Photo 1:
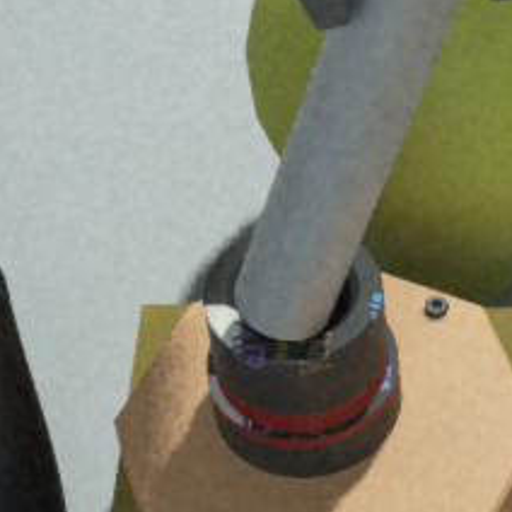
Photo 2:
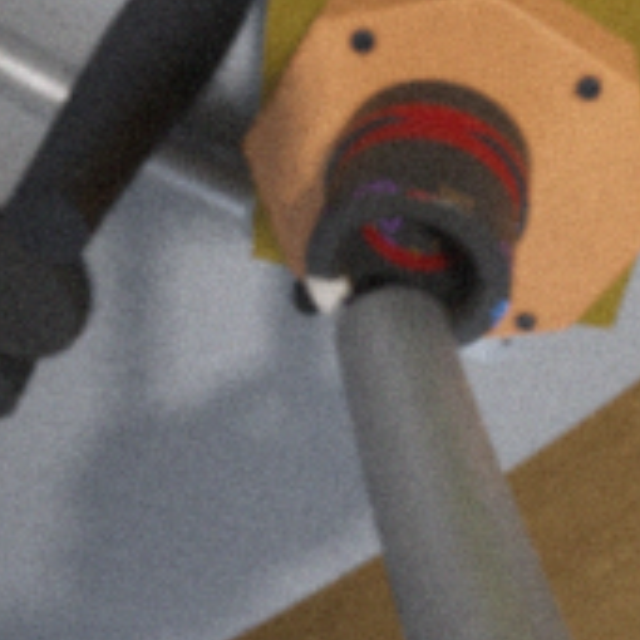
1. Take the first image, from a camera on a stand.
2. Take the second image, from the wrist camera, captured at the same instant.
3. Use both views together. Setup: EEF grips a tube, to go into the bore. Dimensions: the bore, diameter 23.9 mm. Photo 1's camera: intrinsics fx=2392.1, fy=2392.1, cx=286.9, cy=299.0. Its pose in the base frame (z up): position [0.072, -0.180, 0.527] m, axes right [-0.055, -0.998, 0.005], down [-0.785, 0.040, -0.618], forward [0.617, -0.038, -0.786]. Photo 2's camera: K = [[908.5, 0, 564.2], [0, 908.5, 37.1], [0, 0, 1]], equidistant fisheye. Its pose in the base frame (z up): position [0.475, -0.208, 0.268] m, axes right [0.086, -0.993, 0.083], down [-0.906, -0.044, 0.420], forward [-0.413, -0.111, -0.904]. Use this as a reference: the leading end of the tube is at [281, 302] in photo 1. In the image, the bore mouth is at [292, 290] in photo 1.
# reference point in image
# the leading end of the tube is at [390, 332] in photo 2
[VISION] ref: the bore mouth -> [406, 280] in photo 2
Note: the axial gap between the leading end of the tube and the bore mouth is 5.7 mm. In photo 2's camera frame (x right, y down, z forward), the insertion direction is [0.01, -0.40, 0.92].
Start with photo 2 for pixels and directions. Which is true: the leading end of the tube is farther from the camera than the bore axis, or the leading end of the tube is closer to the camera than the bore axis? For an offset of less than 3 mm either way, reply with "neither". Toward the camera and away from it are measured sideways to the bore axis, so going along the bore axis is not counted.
farther
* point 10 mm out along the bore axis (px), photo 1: [288, 259]
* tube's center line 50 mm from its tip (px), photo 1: [349, 128]
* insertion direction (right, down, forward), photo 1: [0.09, 0.62, 0.78]
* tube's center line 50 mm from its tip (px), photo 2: [462, 568]
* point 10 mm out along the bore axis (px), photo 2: [397, 318]
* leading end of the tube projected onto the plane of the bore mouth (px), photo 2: [395, 311]
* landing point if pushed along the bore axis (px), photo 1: [284, 319]
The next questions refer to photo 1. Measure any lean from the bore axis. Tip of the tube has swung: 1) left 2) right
1
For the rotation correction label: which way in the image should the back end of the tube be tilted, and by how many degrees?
Left, 19°
